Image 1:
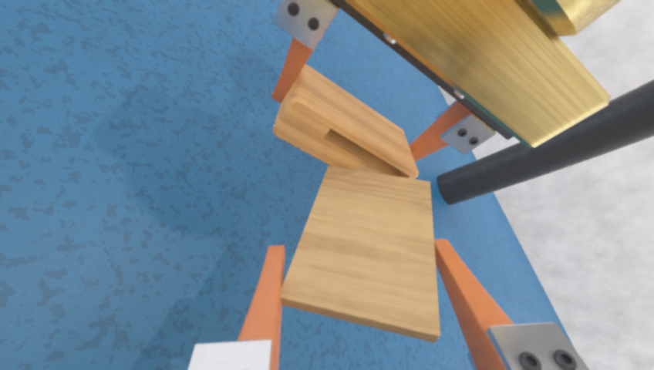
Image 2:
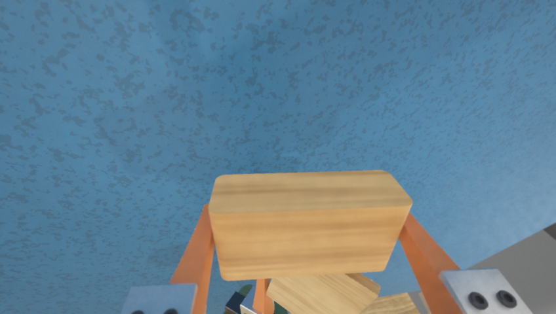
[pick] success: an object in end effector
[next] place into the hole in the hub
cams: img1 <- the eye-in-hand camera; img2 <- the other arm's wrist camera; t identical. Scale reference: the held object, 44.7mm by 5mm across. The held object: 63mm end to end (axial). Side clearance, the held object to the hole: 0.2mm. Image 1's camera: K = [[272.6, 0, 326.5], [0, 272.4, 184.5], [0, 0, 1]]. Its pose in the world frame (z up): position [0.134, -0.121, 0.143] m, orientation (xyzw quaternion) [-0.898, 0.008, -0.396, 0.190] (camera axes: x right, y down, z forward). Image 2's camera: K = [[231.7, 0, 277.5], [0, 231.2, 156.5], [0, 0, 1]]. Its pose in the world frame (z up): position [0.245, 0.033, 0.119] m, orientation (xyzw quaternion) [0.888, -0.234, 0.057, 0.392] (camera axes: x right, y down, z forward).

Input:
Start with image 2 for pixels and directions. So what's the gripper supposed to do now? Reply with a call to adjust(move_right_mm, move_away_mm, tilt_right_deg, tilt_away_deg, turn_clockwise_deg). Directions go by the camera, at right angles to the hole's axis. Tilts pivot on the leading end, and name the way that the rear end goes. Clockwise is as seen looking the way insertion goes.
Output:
adjust(-4.8, -6.1, 12, -2, 33)
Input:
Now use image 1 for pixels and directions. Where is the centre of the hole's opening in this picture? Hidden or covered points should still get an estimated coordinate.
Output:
[369, 158]
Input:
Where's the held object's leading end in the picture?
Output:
[376, 177]
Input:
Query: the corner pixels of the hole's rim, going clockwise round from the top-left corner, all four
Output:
[330, 128], [410, 176], [401, 183], [323, 137]
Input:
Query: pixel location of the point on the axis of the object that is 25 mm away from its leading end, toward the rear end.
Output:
[370, 218]
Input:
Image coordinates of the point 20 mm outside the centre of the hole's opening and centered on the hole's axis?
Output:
[374, 188]
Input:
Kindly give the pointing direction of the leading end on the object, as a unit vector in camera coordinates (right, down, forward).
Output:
[0.23, -0.65, 0.72]
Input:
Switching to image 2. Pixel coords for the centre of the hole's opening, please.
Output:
[320, 261]
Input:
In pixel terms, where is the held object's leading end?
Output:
[332, 261]
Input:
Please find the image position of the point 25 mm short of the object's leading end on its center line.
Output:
[316, 285]
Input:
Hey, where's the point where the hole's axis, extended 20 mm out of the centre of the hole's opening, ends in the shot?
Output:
[316, 287]
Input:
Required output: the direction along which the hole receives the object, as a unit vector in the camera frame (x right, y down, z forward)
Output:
[0.02, -0.85, -0.52]
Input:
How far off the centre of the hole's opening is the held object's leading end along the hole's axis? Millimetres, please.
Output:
5 mm
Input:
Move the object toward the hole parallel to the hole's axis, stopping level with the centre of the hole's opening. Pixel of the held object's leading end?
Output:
[334, 253]
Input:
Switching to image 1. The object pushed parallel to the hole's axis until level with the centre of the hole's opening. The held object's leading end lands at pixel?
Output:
[375, 170]
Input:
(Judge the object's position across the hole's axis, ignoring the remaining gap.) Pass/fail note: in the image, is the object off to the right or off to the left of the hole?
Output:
Off to the right
